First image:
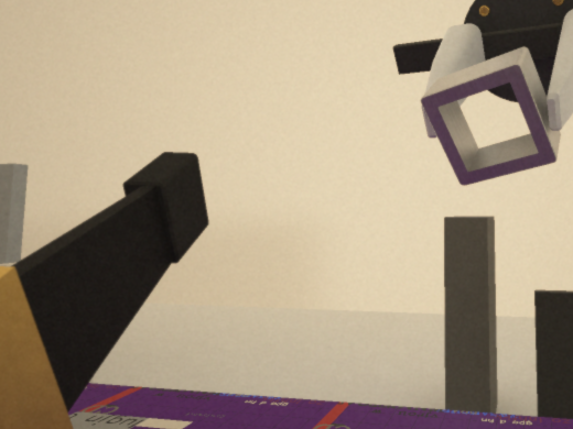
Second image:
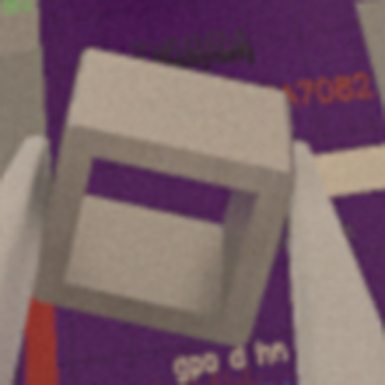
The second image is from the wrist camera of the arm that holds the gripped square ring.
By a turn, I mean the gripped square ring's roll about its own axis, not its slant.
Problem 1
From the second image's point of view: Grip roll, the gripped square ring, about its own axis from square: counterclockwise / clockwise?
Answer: Clockwise
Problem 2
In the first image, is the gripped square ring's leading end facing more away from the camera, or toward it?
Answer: Toward
